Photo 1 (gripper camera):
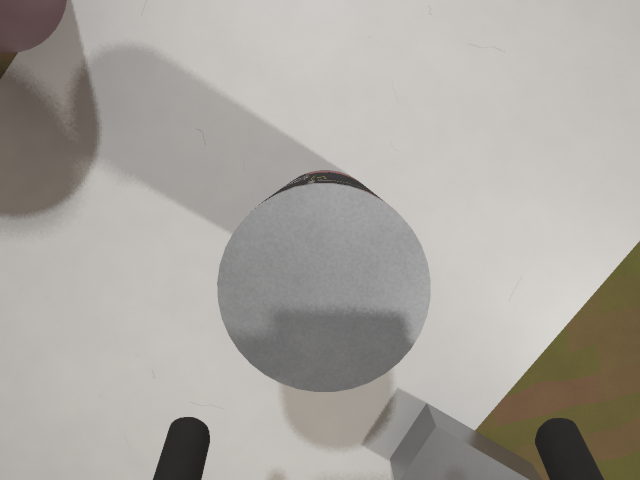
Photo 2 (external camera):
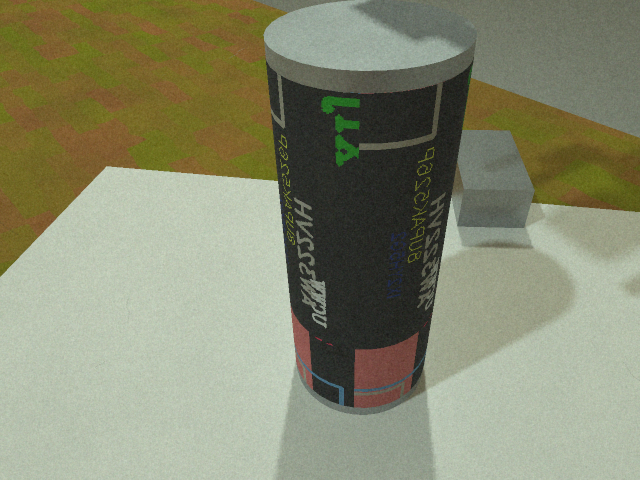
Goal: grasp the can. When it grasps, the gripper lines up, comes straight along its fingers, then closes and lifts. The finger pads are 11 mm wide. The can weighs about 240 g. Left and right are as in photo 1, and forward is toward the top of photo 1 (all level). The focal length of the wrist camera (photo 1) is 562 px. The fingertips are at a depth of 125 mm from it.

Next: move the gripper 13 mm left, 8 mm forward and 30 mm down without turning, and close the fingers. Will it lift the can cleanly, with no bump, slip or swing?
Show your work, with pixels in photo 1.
Open fingertips: (186, 348) and (449, 348)
Their height above the table: 122 mm
Way in: clear.
The fingers overlap it by 14 mm from their tips.
They meet a corner or a slope.
That's too steep for friction to hold.
Answer: No.
